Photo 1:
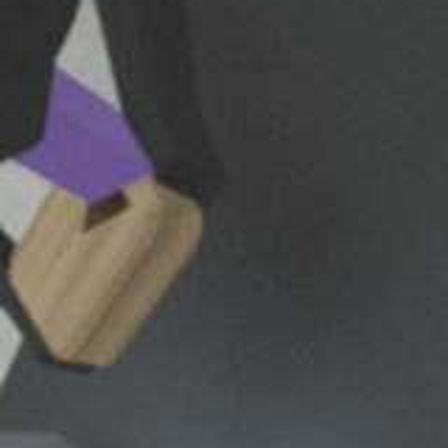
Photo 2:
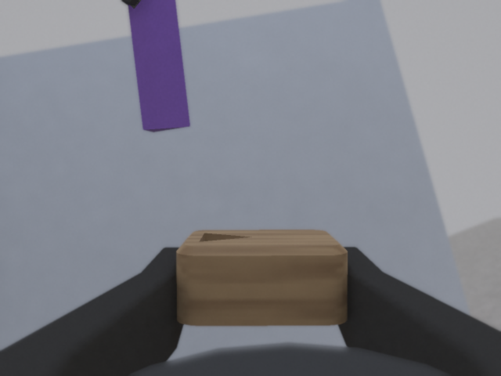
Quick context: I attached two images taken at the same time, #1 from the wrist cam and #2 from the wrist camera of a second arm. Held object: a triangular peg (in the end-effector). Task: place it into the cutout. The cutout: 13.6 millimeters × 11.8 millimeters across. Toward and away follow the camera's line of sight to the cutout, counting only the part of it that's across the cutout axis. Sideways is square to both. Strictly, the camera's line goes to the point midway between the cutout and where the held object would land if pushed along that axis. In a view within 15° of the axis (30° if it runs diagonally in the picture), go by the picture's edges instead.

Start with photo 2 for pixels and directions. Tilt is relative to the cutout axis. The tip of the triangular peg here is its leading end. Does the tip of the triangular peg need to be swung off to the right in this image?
No.
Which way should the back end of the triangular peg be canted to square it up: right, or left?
It should be canted right.
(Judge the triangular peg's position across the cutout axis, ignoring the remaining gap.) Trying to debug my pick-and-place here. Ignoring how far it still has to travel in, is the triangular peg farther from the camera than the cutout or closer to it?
Farther
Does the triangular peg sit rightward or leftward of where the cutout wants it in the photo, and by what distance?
Leftward, 13.5 mm
